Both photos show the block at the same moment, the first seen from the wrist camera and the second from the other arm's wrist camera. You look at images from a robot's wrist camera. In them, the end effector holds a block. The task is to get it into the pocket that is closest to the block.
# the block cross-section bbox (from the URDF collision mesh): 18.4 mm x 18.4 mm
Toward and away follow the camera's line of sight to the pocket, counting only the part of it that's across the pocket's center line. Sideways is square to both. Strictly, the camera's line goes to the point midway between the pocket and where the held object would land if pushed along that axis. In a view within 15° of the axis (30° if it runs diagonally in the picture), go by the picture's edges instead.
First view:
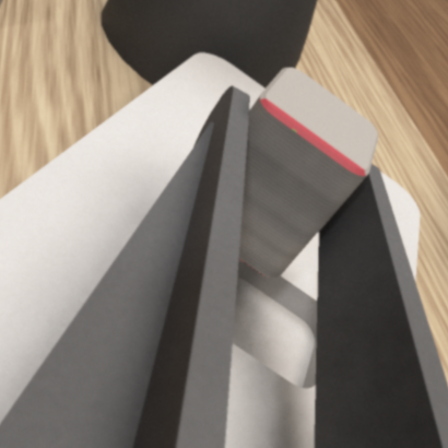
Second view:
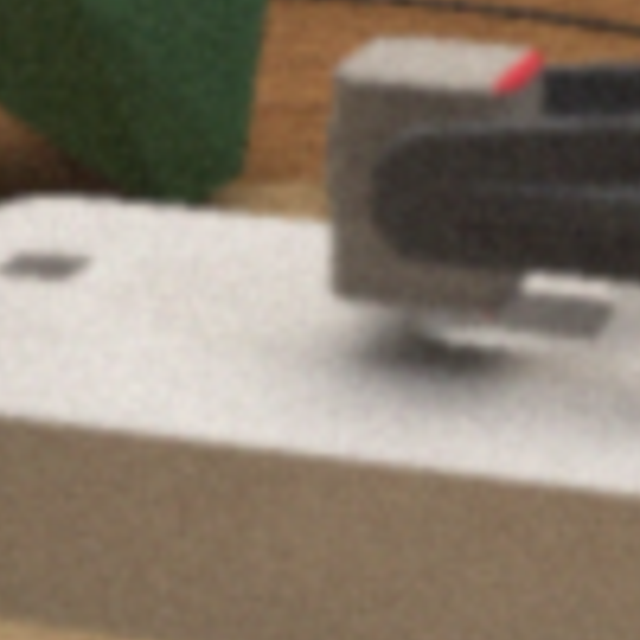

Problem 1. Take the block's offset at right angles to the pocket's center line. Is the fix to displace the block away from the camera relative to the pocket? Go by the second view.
Yes

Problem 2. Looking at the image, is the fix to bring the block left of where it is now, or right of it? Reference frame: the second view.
The fix is to bring it right.

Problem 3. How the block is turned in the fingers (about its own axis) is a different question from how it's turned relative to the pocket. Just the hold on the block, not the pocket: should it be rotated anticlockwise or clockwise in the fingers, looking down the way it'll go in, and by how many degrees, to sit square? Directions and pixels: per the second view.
Anticlockwise, 15°

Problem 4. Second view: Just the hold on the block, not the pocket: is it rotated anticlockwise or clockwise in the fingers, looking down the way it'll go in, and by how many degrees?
Clockwise, 15°
